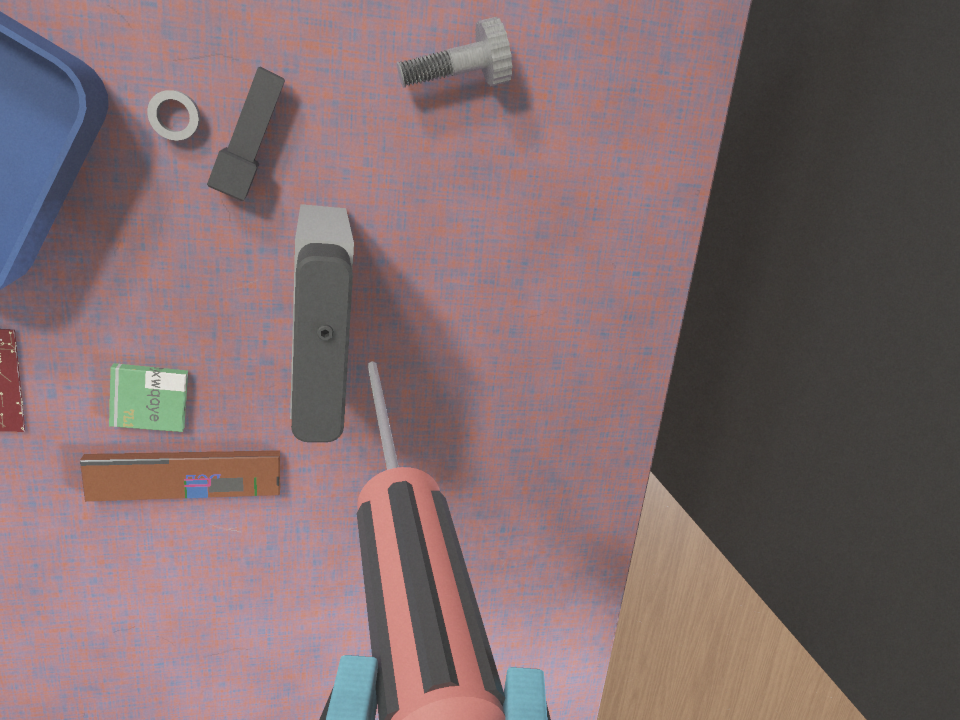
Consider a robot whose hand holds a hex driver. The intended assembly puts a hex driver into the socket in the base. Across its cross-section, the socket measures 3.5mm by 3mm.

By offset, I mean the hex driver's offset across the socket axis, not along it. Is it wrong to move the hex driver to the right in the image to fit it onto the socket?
Yes
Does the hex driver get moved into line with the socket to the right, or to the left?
left
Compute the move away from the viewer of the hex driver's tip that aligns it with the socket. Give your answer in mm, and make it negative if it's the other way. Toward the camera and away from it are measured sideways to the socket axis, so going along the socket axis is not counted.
-3.9
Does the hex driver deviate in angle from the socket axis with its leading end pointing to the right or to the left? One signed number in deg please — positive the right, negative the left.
-1
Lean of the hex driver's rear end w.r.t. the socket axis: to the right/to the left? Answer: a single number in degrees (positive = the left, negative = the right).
-1
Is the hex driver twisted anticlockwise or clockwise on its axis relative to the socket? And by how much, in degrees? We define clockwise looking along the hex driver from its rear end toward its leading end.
Can't tell exactly from this view: probably between 10° clockwise and 20° anticlockwise. I'd look again from closer, or from another side.
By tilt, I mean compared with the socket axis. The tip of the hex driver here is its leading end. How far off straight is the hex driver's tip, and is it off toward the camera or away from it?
5°, toward the camera
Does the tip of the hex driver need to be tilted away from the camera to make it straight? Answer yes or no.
yes
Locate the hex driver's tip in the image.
(372, 365)
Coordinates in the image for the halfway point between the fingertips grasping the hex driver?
(440, 686)
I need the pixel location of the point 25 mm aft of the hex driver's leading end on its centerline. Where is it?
(379, 400)
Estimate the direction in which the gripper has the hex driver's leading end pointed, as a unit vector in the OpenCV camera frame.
[-0.23, -0.43, 0.87]
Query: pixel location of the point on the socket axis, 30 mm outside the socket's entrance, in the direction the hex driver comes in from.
(326, 363)
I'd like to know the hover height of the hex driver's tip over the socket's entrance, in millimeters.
26.4
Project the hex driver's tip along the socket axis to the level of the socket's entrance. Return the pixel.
(367, 339)
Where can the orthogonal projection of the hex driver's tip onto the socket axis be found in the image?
(325, 359)
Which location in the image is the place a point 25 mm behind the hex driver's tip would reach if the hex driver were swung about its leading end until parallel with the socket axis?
(377, 394)
